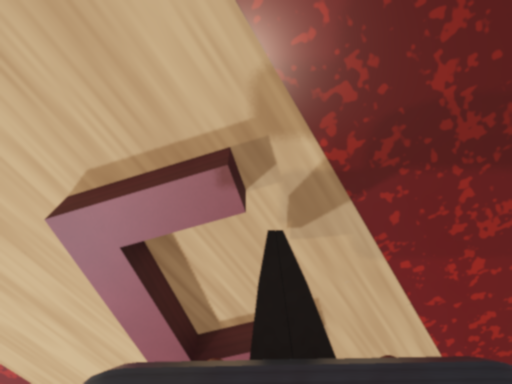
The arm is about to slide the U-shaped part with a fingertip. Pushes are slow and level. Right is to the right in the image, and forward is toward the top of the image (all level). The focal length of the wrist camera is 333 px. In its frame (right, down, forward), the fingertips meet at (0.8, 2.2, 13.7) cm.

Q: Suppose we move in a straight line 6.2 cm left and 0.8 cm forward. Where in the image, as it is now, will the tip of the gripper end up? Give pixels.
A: (118, 231)

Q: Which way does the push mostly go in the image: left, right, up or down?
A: left

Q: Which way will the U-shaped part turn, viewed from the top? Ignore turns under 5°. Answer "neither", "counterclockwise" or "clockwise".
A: counterclockwise

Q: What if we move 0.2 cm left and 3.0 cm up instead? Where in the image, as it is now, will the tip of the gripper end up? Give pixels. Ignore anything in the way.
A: (274, 298)

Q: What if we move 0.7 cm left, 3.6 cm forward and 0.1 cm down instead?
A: (257, 162)

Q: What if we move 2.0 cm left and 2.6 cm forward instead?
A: (223, 188)
